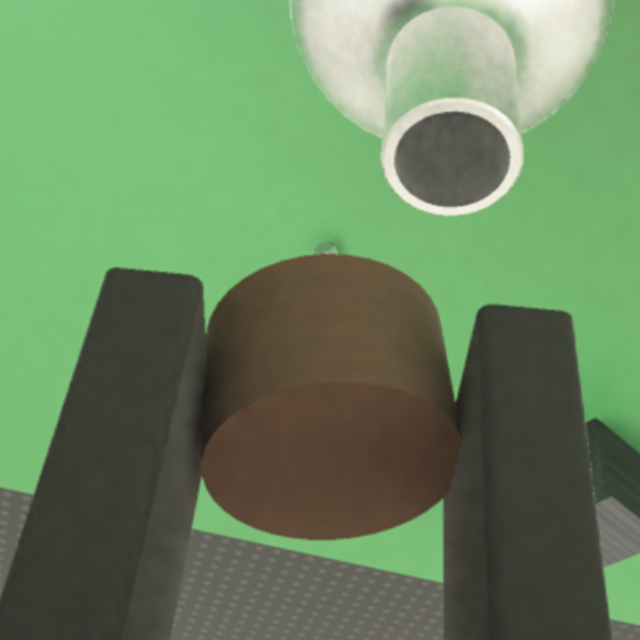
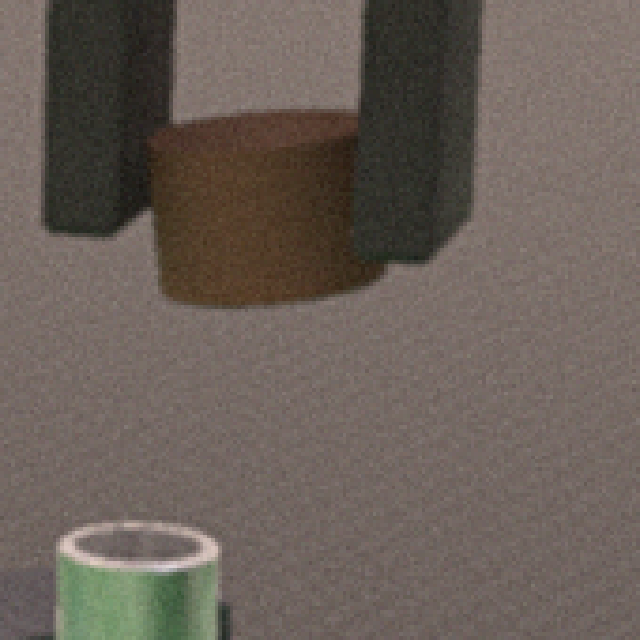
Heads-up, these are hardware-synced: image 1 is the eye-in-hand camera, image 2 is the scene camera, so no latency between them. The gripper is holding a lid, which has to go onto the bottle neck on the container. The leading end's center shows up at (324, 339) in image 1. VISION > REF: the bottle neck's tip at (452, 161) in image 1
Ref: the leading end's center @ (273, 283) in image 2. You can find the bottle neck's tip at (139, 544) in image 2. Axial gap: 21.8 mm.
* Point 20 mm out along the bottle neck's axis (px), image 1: (454, 318)
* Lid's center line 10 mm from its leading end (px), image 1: (332, 443)
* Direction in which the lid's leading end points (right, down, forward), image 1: [-0.08, -0.75, 0.66]
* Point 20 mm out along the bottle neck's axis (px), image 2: (146, 300)
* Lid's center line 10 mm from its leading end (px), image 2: (262, 158)
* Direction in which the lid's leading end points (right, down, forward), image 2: [0.10, 0.97, 0.23]
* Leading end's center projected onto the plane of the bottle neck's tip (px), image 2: (263, 550)
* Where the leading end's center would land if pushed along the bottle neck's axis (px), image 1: (342, 167)
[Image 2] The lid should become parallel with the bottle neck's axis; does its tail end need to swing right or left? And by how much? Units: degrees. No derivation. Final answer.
Right, 7°
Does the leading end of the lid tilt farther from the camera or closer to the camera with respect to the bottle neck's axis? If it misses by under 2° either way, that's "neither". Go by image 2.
neither
